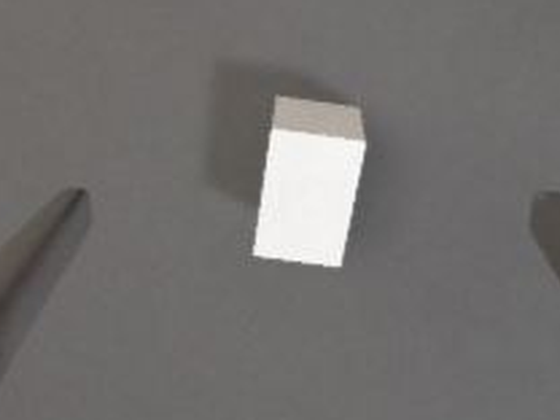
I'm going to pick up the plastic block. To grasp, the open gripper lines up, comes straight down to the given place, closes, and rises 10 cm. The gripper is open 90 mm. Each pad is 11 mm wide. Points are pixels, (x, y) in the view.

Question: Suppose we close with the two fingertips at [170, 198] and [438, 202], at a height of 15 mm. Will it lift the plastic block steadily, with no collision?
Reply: Yes.
